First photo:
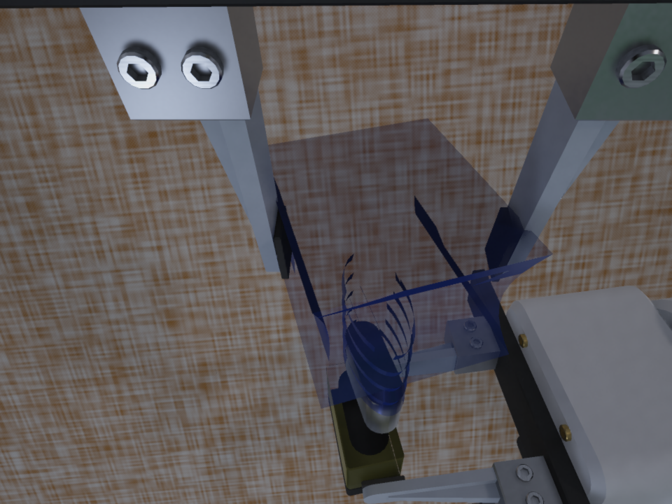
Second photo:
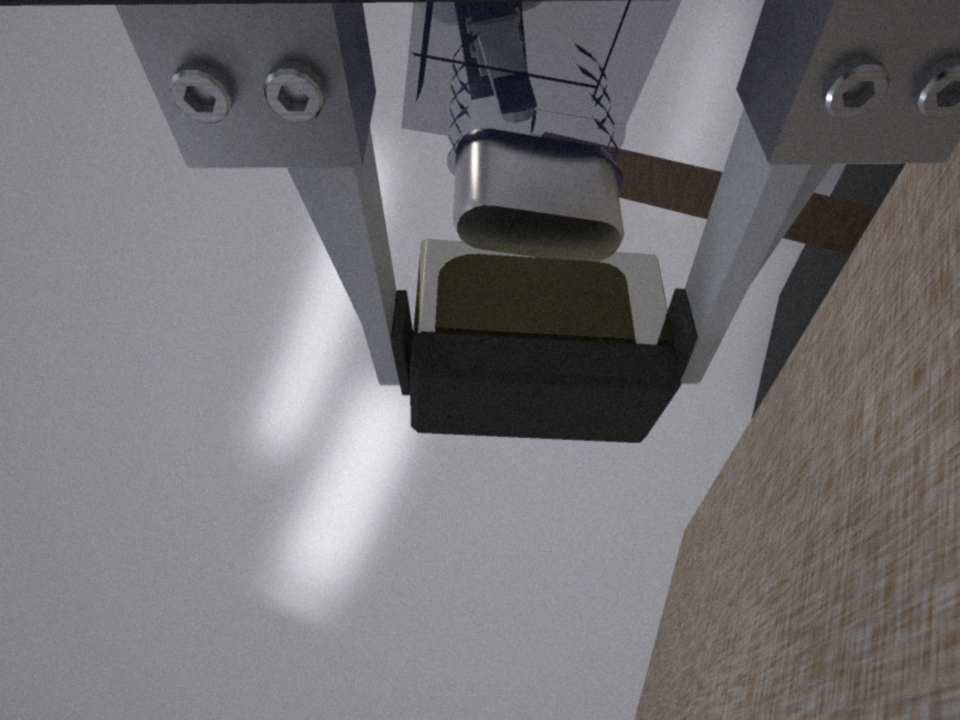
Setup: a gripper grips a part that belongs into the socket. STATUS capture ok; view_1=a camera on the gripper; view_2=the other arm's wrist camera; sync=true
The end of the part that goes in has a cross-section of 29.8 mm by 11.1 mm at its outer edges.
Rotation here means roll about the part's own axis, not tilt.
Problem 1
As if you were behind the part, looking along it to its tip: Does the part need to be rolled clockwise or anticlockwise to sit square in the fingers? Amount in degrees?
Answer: 19° clockwise
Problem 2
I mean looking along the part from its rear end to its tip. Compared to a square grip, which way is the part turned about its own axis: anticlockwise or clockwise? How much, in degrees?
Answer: 19° anticlockwise
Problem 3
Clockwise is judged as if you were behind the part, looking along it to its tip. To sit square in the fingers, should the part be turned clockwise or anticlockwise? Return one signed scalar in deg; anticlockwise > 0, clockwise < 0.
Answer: -19
